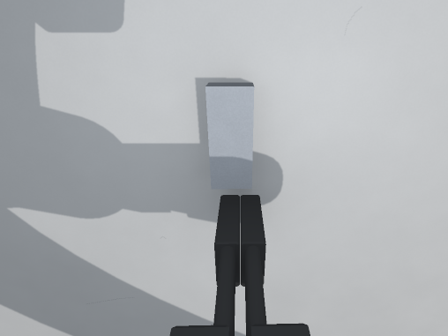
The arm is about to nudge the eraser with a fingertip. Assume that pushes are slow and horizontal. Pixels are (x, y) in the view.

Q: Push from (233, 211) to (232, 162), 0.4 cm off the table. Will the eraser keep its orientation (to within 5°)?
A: Yes.
